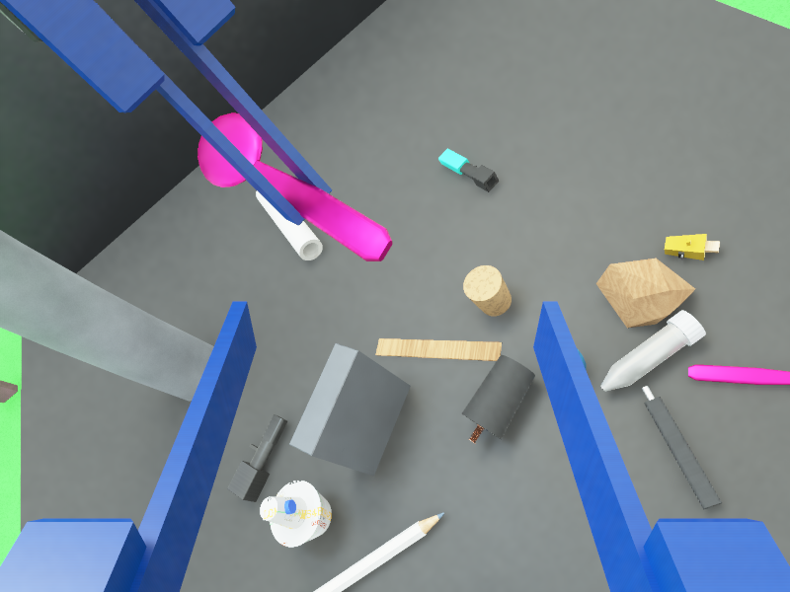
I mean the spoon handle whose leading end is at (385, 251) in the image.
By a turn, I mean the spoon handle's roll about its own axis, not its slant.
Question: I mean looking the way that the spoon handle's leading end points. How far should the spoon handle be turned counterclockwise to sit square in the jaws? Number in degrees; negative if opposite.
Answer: 17
